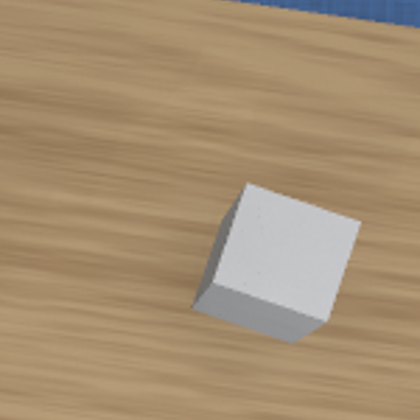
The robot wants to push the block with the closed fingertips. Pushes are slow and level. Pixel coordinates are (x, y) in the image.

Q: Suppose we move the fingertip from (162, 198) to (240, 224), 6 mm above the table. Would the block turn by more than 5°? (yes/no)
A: yes
